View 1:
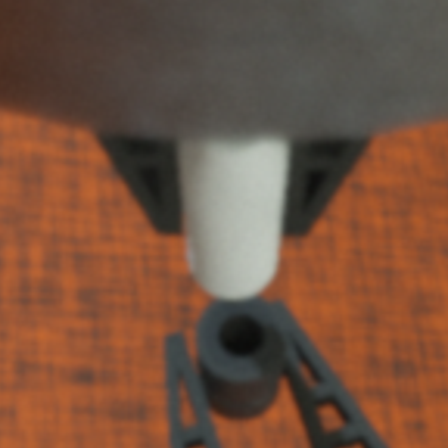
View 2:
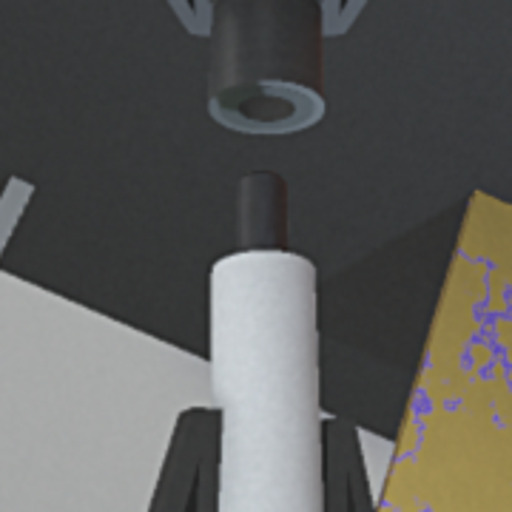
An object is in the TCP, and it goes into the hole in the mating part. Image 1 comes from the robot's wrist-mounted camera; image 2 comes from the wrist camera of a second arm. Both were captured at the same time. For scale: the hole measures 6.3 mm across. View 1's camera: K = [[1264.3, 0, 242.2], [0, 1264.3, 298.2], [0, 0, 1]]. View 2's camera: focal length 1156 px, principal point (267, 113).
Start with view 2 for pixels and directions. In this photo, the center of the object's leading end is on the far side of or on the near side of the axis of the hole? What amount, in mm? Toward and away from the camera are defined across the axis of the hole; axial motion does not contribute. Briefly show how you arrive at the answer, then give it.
View 2: tip at (262, 178), hole at (266, 108)
View 1: tip at (232, 284), hole at (241, 335)
Let g be the gap along the axis, d the offset away from view 2's camera, and s the offset to the right in view 2
s ≈ -0.5 mm
In view 2 it looks 7.7 mm out along the axis: 0.89 g + 0.46 d = 7.7
In view 1 it looks 6.7 mm out along the axis: 0.31 g + 0.89 d - 0.33 s = 6.7
Solving: g = 5.9 mm, d = 5.3 mm
=> far side, 5.3 mm
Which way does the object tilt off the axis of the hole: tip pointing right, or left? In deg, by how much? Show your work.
Tip at (262, 178)
30 mm back along its center line: (266, 453)
If it were straight, that would be at (260, 456)
The difference has a component of 5.8 px right
At about 10.17 px/mm, that's 5.8 / 10.17 = 0.6 mm
Its tail end leans asin(0.6 / 30) = 1° that way, so its tip points left
=> left, 1 deg
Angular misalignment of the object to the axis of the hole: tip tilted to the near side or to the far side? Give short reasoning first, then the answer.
Tip at (262, 178)
30 mm back along its center line: (266, 453)
If it were straight, that would be at (260, 456)
The difference has a component of 2.5 px to the near side
At about 1.97 px/mm, that's 2.5 / 1.97 = 1.3 mm
Its tail end leans asin(1.3 / 30) = 2° that way, so its tip points to the far side
=> far side
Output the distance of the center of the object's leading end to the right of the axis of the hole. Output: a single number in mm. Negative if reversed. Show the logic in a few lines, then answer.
Tip at (262, 178), hole at (266, 108)
Gap along the axis ≈ 5.9 mm
Pushed straight in, it lands at (262, 130)
Its miss has a component of 4.3 px left
Scale that way ≈ 9.02 px/mm
Offset = 4.3 / 9.02 = 0.5 mm
=> -0.5
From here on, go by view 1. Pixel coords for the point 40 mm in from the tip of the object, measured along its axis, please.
(232, 163)
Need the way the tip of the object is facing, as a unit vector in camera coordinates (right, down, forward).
[-0.01, 0.30, 0.96]
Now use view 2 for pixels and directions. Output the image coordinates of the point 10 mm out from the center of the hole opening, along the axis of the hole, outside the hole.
(266, 193)
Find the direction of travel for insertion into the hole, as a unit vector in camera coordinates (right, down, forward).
[0.00, -0.89, 0.46]
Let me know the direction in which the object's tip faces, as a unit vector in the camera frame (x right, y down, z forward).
[-0.02, -0.87, 0.49]
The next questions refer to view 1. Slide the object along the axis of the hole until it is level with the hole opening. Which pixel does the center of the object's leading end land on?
(232, 299)
